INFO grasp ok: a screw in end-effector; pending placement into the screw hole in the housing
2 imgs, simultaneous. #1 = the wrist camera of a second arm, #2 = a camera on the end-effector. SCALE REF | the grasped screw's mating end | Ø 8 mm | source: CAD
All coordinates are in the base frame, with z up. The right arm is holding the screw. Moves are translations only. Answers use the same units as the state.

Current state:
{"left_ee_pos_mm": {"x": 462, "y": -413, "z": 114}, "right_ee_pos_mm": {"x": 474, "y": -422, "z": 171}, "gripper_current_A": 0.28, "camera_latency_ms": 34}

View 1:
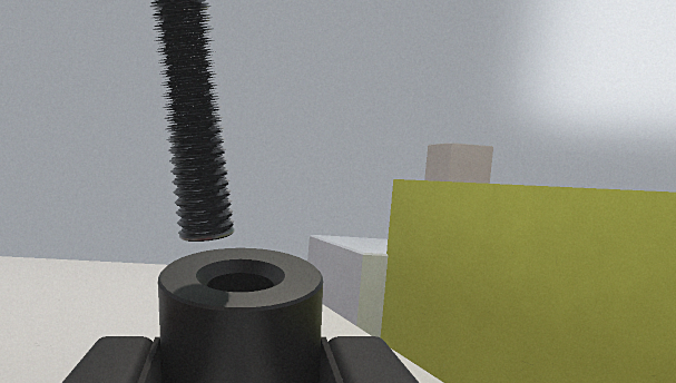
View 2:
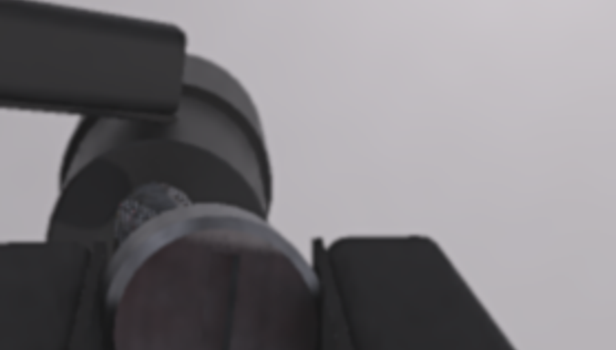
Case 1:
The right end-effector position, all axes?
{"x": 474, "y": -422, "z": 171}

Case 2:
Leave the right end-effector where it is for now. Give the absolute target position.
{"x": 474, "y": -422, "z": 171}
